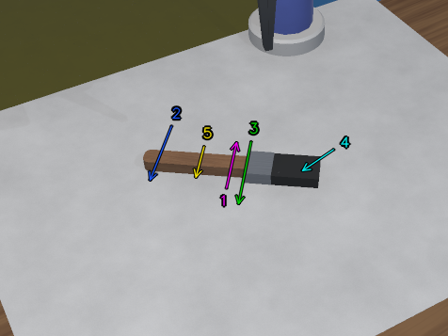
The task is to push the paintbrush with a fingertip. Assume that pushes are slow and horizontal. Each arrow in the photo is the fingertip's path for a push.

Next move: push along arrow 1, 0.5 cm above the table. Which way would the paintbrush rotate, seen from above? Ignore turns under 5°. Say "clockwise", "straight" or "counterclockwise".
clockwise
